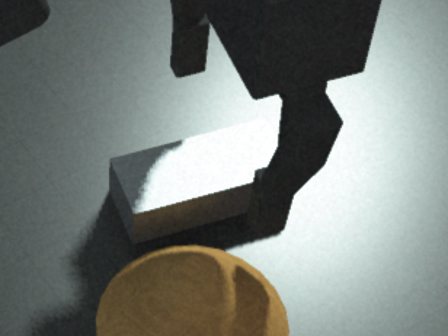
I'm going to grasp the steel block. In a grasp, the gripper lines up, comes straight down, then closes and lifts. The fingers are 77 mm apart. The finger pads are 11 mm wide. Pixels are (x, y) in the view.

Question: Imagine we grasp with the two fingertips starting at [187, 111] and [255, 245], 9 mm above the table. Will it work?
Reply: Yes
